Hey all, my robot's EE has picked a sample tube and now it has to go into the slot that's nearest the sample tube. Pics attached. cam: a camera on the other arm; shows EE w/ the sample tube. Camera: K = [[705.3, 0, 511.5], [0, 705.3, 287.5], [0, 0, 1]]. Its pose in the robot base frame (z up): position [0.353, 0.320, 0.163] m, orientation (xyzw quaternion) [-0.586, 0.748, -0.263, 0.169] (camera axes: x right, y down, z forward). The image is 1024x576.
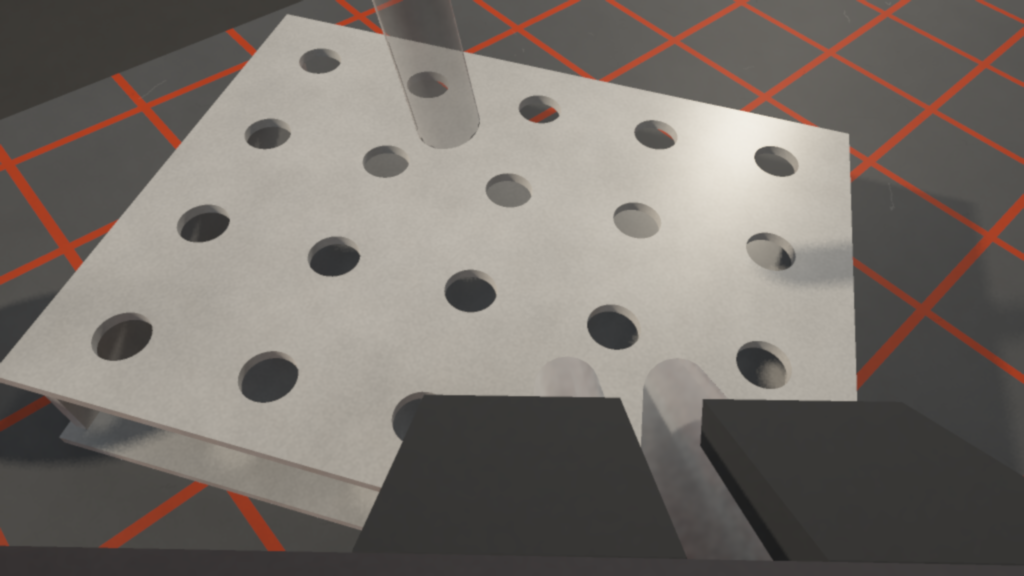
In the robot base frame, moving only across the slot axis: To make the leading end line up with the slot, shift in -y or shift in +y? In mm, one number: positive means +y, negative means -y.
-3.4

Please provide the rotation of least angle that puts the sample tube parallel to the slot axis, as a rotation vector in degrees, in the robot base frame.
[12, -6, 0]

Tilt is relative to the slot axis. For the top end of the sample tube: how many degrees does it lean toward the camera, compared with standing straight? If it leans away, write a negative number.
-4°

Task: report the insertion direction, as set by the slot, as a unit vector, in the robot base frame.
[0.00, 0.00, -1.00]

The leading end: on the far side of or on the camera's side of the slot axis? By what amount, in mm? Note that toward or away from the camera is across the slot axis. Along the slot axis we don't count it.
2.4 mm to the far side

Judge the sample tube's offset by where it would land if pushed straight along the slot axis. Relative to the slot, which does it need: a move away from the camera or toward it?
toward

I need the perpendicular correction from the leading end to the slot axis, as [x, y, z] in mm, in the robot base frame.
[-3.2, -3.4, 0.0]

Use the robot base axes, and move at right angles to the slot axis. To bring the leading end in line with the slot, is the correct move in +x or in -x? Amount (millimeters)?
3.2 mm -x

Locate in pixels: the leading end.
[450, 130]

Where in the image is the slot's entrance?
[470, 290]

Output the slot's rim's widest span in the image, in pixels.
53

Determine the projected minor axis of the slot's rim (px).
43

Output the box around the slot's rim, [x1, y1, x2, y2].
[444, 269, 497, 312]

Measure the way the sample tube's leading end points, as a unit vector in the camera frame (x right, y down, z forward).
[0.17, 0.63, 0.76]

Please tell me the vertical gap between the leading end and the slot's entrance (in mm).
45.1

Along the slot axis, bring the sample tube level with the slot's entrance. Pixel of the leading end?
[453, 282]
